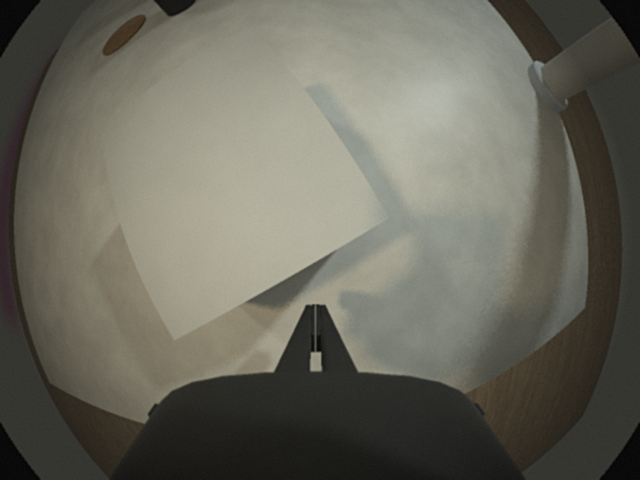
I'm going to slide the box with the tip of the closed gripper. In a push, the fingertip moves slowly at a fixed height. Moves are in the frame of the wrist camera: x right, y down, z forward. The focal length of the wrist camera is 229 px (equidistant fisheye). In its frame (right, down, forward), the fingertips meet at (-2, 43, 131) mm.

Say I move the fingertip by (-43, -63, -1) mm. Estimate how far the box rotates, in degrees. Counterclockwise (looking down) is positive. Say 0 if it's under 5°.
0

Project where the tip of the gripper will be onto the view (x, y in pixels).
(243, 205)
